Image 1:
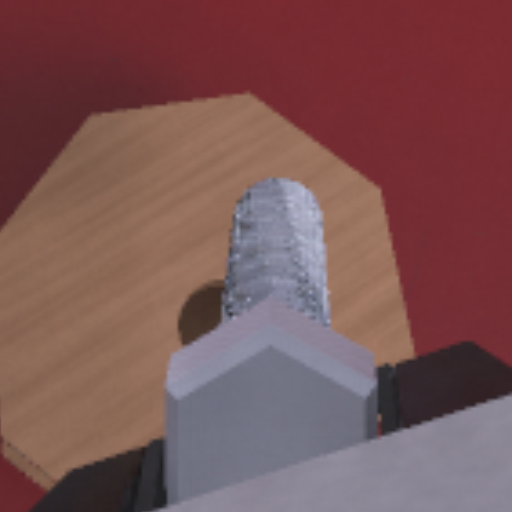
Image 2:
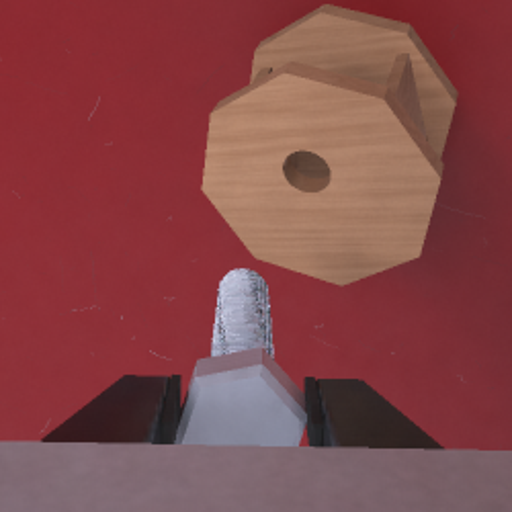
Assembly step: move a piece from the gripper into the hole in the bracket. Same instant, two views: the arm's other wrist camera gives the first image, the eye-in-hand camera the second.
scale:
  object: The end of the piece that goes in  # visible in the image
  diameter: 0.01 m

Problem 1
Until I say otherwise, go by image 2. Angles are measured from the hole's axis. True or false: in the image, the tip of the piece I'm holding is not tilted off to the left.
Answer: False
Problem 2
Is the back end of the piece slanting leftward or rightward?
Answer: It slants rightward.
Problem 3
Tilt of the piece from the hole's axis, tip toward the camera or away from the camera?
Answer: Away
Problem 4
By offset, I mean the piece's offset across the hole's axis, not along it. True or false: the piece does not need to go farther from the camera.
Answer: True
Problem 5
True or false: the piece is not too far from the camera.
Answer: False
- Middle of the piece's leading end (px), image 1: (277, 220)
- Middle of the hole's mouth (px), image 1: (222, 325)
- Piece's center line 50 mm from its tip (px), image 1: (272, 426)
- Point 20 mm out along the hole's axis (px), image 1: (243, 300)
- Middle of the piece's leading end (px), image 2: (243, 292)
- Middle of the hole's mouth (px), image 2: (306, 172)
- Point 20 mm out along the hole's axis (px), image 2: (282, 226)
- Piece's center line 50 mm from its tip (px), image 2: (240, 417)
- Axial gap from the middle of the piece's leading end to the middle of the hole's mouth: 35.2 mm
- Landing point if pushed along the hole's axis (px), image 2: (291, 188)
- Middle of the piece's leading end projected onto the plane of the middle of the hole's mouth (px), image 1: (235, 275)
